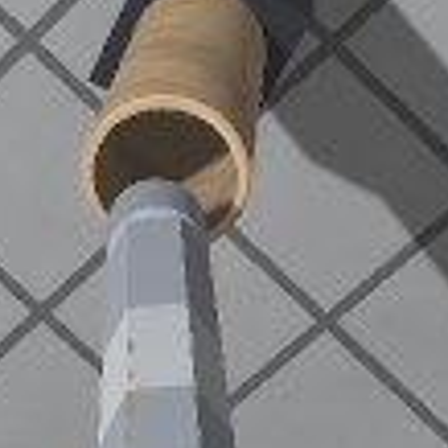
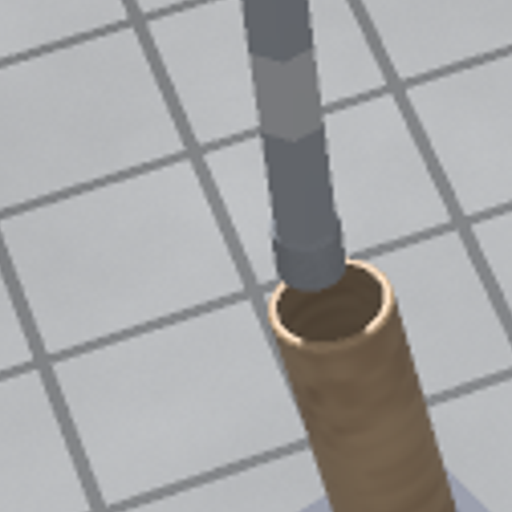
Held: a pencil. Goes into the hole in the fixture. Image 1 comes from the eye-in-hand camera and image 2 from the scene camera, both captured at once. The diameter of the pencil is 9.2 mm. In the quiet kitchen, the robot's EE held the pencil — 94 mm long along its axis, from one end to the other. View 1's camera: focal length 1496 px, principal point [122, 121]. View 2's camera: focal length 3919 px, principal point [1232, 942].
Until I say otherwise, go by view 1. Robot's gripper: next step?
Tilt the pencil's rear end 6.0° to the left and 3.8° further from the camera, pivoting on its leading end. Then push it straight in.
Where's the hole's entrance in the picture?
[165, 177]
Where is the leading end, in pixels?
[156, 221]
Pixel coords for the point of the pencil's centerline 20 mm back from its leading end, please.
[160, 309]
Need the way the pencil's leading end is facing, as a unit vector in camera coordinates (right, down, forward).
[0.01, -0.29, 0.96]
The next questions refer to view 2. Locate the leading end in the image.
[311, 270]
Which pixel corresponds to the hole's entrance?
[330, 302]
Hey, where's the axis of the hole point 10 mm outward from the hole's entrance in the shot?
[314, 249]
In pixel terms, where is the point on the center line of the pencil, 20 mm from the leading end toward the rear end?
[296, 162]
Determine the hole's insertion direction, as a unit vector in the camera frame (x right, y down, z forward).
[0.03, 0.56, 0.83]
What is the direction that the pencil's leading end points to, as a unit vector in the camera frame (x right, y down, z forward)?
[-0.10, 0.55, 0.83]
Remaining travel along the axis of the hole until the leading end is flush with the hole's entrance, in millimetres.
7.6 mm
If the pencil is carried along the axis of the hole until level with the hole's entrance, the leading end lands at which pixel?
[324, 310]
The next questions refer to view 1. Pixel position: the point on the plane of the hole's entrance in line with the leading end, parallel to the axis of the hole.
[164, 192]
